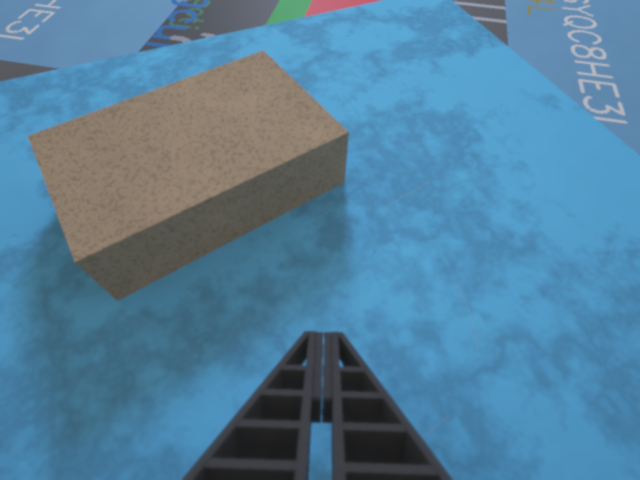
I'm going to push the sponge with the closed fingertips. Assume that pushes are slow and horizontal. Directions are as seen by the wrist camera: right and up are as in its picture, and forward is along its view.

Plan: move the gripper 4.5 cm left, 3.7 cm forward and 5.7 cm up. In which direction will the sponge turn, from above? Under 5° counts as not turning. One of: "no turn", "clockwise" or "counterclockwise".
no turn

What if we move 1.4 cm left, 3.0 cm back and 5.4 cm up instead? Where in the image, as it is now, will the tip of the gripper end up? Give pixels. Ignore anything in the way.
(260, 134)
